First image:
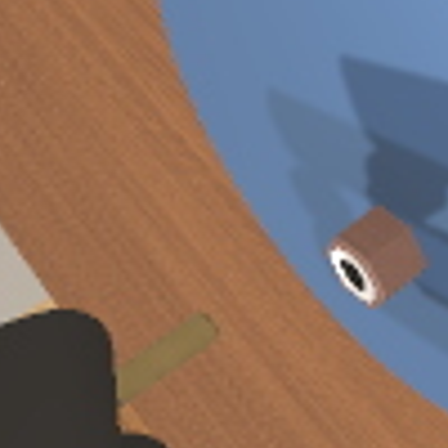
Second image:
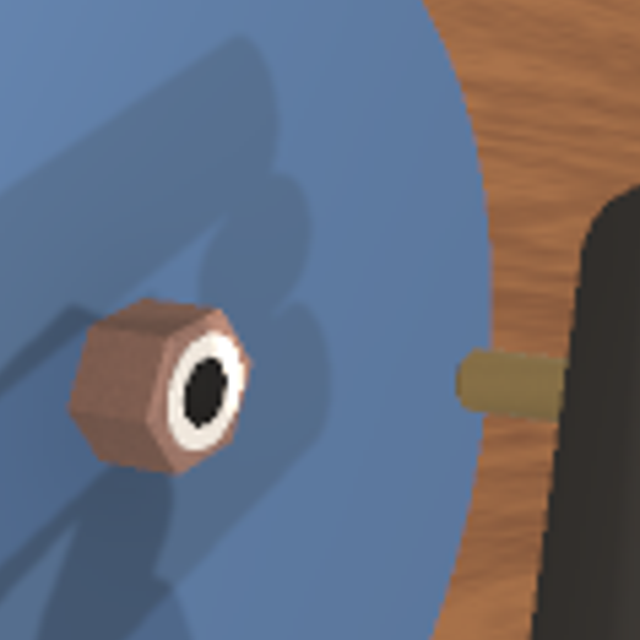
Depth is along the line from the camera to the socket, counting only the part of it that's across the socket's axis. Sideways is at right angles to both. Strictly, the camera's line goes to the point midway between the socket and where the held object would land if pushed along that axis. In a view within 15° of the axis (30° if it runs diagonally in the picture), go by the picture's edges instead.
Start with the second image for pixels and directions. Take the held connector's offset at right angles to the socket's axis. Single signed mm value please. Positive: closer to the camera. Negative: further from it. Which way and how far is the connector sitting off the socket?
-6.1

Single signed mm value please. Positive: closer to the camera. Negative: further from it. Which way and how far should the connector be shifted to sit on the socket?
6.1

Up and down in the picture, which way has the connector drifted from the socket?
Up
